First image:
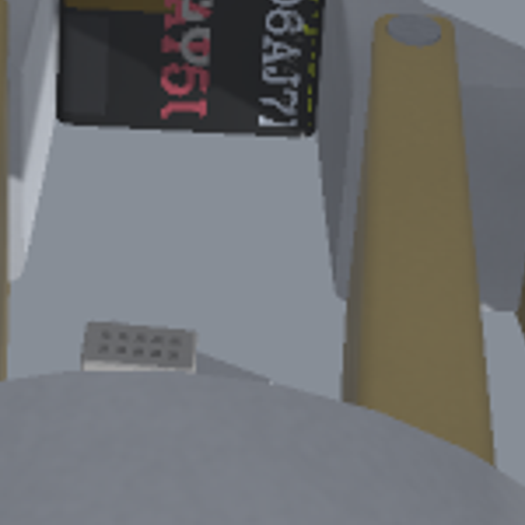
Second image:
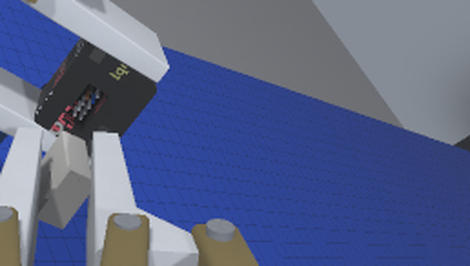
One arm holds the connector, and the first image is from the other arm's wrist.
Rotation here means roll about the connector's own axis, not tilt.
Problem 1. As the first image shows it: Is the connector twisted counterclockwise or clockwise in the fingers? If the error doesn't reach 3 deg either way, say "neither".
counterclockwise
